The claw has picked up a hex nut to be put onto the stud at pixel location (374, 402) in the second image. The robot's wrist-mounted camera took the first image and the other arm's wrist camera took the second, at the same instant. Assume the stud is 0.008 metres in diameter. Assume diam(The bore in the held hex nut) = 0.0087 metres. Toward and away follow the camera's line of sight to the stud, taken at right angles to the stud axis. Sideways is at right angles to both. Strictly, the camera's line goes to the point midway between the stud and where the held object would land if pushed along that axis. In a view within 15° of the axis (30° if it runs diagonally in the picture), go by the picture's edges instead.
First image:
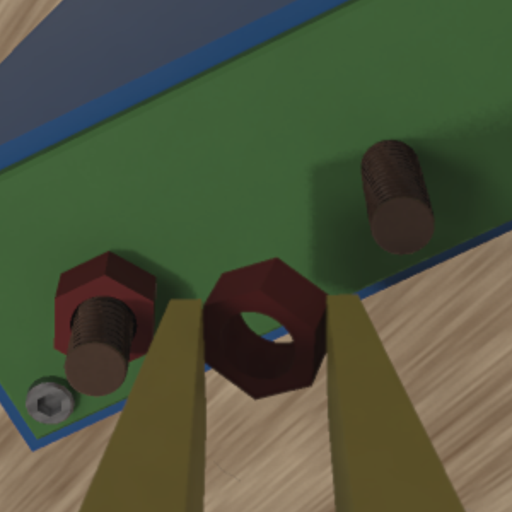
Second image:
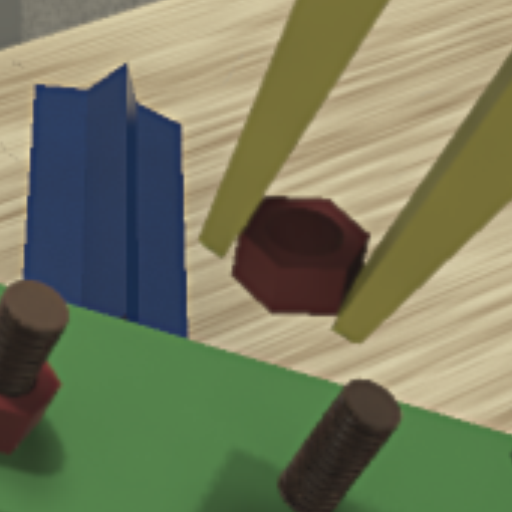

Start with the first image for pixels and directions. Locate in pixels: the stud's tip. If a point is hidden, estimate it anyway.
[403, 227]
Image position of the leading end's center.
[275, 310]
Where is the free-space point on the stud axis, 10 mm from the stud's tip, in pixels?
[412, 268]
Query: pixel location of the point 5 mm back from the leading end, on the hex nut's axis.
[262, 336]
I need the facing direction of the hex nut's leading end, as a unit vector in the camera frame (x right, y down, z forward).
[0.29, -0.36, 0.89]
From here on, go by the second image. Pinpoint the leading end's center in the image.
[295, 279]
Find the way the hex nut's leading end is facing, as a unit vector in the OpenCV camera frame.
[-0.13, 0.81, 0.57]
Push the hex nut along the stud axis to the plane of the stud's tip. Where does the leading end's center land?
[249, 347]
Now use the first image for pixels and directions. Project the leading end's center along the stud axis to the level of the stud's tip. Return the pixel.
[273, 261]
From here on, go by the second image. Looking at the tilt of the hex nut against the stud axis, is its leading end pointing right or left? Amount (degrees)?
18 degrees right
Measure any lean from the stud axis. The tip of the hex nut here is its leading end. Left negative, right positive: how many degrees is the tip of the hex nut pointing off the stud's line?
18°
